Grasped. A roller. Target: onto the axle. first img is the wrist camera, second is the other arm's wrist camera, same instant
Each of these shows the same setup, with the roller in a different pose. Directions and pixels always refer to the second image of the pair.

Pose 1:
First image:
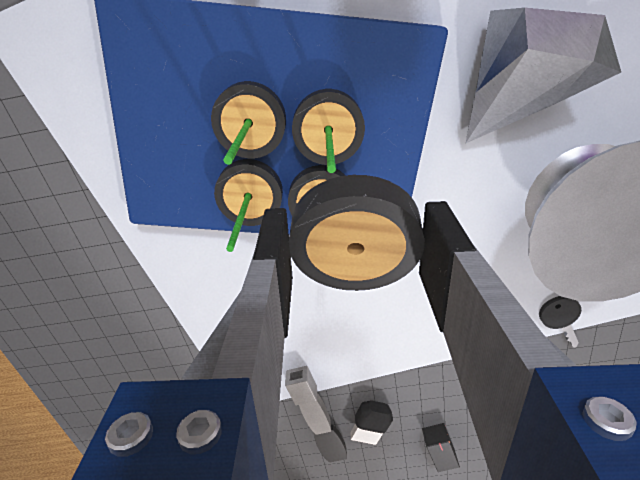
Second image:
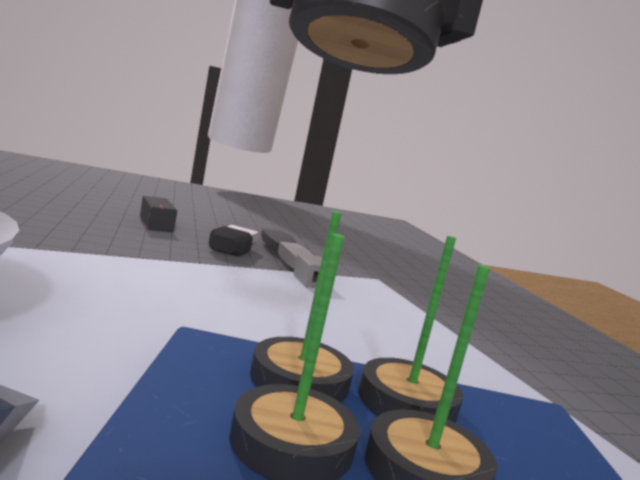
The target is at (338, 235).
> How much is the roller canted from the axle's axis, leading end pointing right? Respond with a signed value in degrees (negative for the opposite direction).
-1

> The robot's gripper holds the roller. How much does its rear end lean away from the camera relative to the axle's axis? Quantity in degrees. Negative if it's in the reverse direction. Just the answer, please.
15

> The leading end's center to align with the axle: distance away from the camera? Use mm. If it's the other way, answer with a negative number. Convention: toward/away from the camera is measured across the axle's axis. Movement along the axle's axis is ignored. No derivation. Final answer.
2.0

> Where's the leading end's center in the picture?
(360, 44)

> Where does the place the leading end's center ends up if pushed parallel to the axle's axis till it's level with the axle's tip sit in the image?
(319, 232)

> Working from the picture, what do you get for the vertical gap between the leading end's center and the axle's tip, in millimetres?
47.5 mm

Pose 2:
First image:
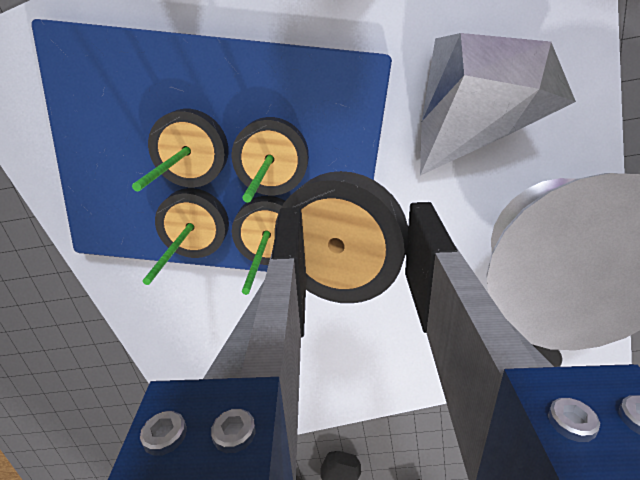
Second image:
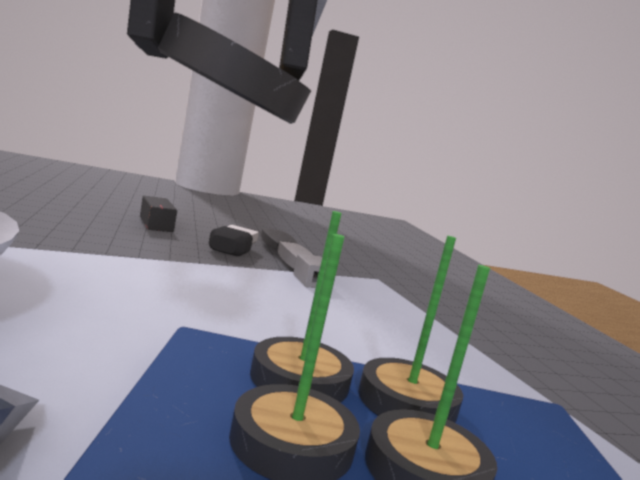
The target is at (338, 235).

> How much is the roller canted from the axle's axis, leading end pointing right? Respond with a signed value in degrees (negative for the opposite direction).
-17

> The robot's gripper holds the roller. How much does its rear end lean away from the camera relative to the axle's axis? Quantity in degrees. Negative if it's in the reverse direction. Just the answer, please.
0

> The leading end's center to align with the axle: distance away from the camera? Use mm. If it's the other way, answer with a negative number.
2.1

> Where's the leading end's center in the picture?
(227, 89)

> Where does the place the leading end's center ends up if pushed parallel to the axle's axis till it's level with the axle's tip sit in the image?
(206, 210)

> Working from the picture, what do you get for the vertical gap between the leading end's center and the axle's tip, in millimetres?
30.3 mm
